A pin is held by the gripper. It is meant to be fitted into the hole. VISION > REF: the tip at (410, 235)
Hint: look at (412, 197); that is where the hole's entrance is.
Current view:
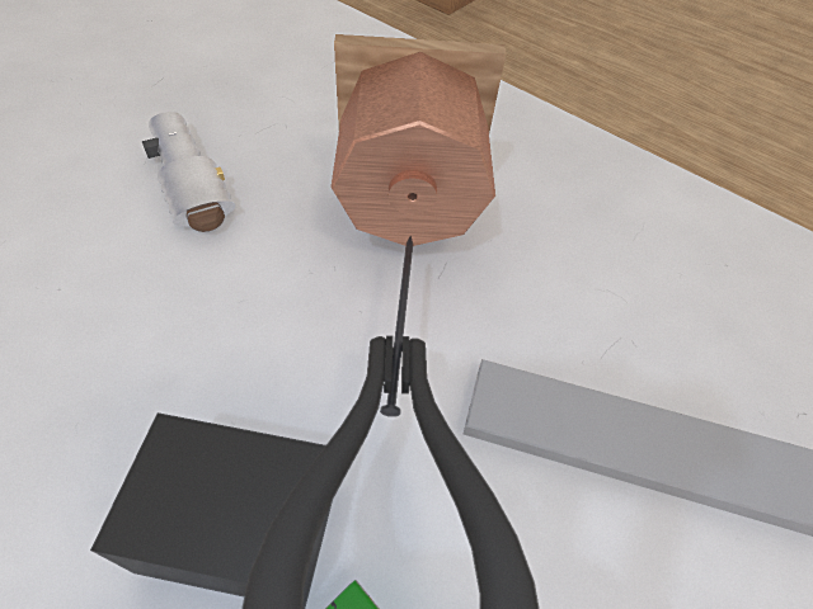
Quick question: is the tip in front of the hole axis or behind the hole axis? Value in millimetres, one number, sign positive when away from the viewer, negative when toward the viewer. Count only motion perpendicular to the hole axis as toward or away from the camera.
9

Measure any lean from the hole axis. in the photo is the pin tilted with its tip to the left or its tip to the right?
right

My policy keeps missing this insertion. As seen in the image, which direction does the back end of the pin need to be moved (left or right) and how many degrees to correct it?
Right, 4 degrees
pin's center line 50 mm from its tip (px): (397, 351)
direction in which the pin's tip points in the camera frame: [0.09, -0.81, 0.58]
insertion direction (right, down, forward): [0.02, -0.81, 0.59]
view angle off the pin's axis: 47°
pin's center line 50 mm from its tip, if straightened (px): (408, 351)
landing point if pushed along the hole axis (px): (411, 214)
